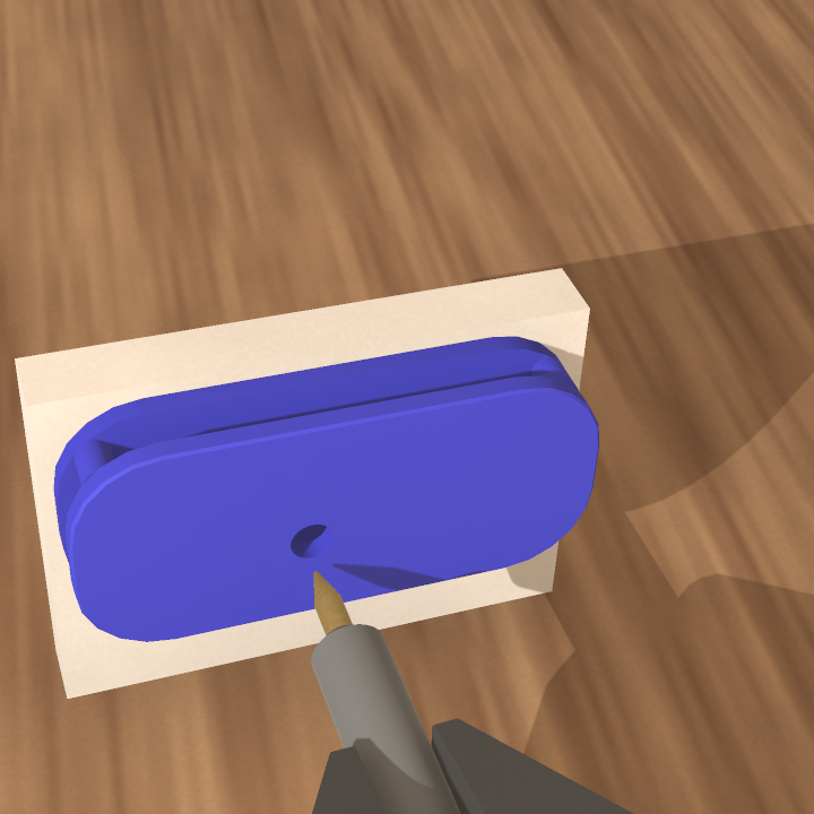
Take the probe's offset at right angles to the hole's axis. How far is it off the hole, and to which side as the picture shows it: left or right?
1.2 mm to the left

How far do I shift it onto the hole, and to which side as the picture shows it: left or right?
1.2 mm to the right

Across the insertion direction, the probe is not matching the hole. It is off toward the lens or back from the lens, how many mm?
Back from the lens, 3.3 mm.

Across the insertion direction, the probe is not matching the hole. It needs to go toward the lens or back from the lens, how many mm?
Toward the lens, 3.3 mm.

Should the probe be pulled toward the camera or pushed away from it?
pulled
